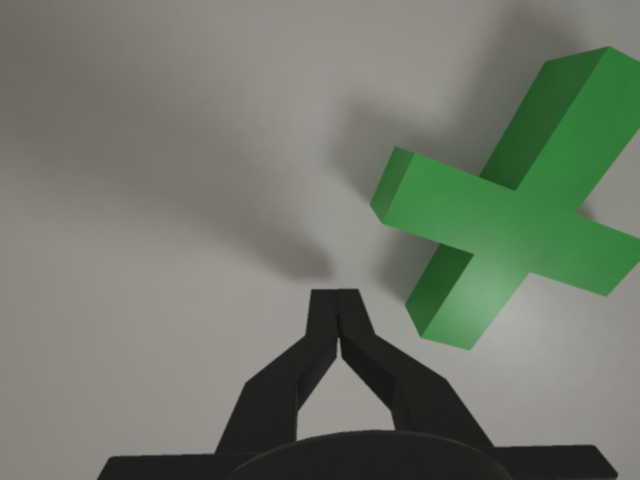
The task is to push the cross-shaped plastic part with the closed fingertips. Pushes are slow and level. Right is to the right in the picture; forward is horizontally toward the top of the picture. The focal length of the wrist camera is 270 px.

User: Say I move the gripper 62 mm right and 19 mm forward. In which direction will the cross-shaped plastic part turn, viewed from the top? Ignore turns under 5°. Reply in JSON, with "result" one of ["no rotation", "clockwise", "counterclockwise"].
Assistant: {"result": "counterclockwise"}
